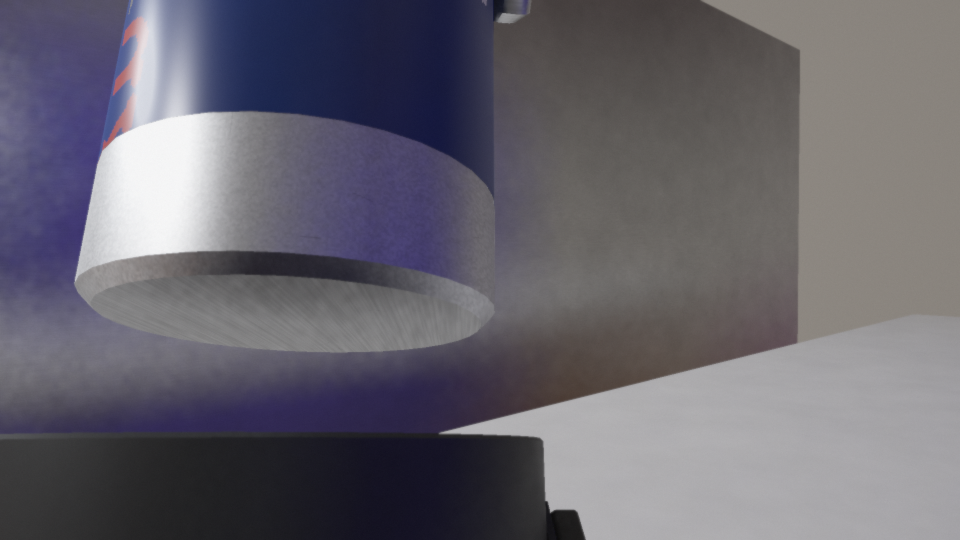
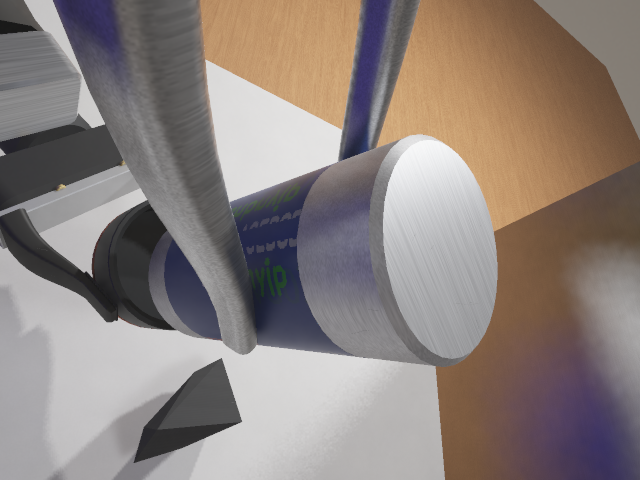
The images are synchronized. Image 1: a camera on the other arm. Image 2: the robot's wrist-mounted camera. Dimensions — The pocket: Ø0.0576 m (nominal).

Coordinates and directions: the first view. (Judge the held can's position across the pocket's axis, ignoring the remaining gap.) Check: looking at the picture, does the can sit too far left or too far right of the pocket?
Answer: Too far right
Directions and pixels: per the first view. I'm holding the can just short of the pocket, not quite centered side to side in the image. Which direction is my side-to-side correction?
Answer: Leftward.
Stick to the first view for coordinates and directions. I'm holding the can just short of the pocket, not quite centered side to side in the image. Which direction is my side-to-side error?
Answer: Rightward.
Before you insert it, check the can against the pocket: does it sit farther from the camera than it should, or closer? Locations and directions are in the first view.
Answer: Farther
